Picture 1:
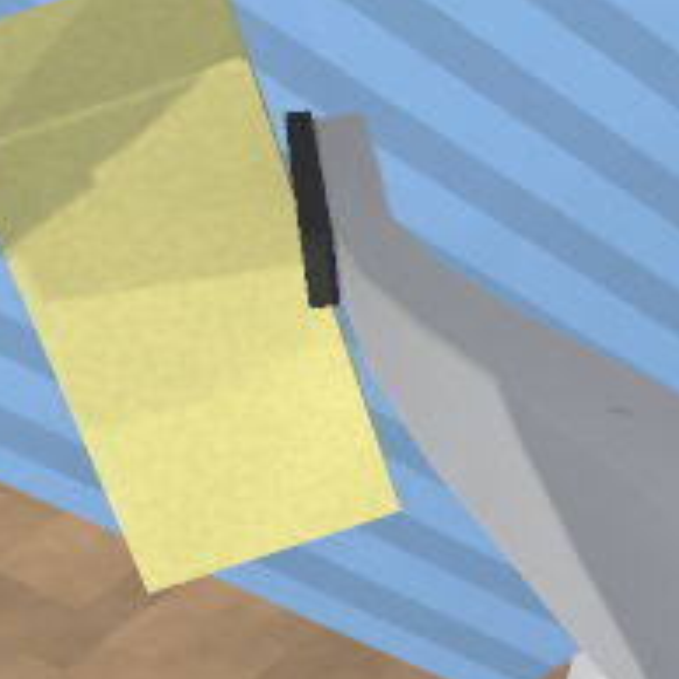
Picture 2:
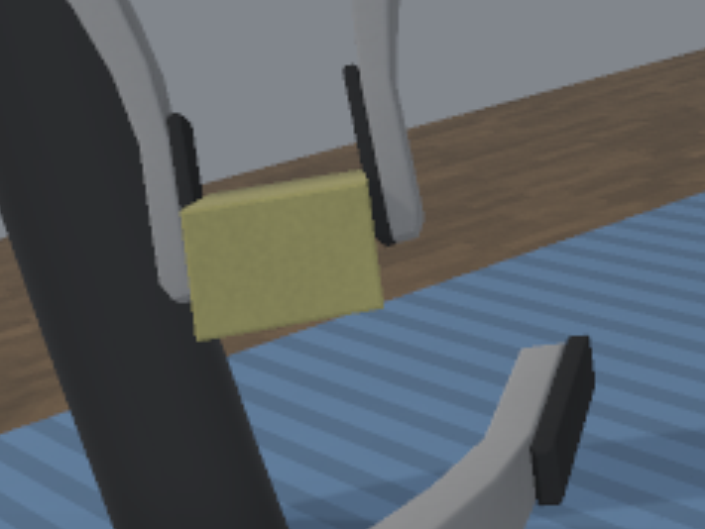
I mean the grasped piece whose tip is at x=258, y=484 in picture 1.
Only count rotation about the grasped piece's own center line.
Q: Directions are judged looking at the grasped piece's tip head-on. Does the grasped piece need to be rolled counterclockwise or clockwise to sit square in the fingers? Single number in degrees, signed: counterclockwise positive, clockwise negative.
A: 7
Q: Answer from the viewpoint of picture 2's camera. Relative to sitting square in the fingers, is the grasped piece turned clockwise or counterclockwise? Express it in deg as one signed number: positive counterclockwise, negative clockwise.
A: -7
